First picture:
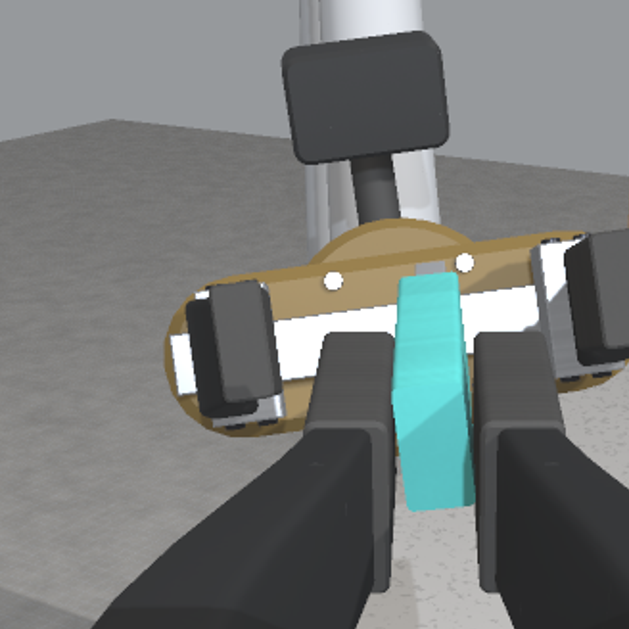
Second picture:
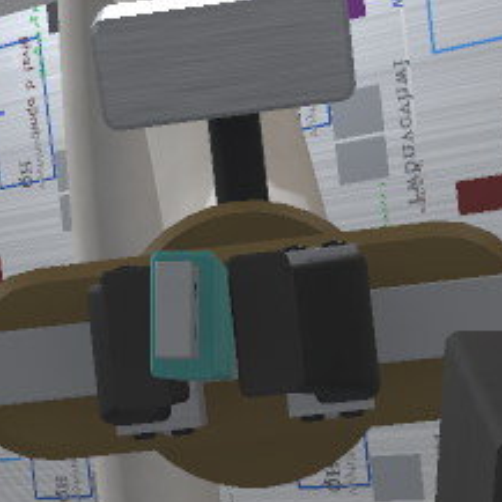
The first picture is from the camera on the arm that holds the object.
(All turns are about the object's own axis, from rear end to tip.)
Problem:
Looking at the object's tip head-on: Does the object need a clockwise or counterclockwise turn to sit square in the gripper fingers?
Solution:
Counterclockwise

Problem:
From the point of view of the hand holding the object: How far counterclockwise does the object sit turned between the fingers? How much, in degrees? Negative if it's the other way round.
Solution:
6

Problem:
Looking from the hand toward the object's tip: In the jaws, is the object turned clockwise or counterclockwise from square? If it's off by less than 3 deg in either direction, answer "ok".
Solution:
Counterclockwise

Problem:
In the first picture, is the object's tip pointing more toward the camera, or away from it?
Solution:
Away

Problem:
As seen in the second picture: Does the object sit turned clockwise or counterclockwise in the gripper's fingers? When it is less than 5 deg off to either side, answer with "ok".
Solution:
Clockwise
